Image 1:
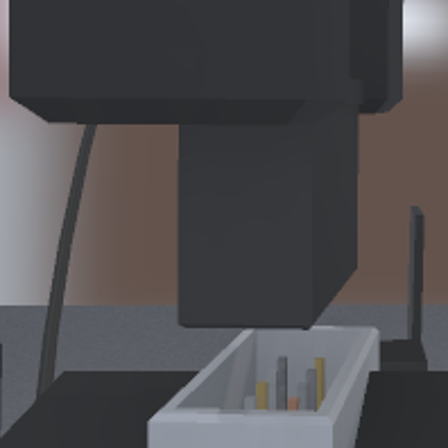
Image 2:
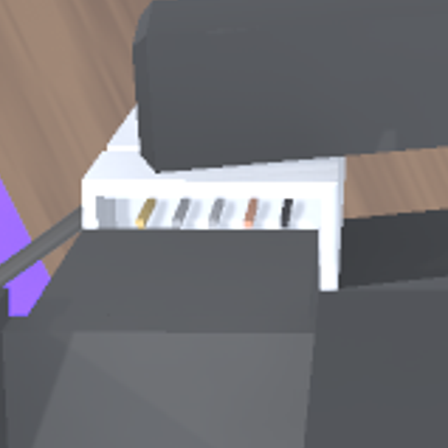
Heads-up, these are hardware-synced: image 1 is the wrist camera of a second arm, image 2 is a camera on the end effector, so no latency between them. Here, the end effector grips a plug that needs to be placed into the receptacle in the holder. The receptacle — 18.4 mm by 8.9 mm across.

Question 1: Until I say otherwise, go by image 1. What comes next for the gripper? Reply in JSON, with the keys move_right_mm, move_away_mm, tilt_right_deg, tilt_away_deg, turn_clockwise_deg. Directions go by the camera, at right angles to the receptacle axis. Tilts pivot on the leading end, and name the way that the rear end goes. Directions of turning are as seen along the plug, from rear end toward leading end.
{"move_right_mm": 0.2, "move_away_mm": 0.1, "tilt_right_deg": 0, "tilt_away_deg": 0, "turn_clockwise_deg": 0}
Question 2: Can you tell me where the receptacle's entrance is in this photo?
[282, 363]
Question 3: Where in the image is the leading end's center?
[280, 296]
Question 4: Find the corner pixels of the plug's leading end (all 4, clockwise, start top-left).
[177, 328], [257, 270], [357, 271], [311, 331]
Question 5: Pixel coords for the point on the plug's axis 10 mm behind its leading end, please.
[281, 159]
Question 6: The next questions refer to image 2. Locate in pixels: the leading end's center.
[201, 278]
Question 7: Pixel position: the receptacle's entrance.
[209, 248]
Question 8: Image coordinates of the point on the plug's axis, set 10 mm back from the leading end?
[178, 347]
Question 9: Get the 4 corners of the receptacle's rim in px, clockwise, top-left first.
[95, 196], [321, 198], [321, 300], [99, 298]
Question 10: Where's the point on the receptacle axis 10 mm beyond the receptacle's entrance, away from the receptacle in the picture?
[189, 309]
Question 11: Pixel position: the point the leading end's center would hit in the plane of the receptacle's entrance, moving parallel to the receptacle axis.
[211, 250]
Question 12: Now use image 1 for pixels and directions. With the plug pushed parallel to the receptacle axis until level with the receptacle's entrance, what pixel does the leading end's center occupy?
[279, 363]
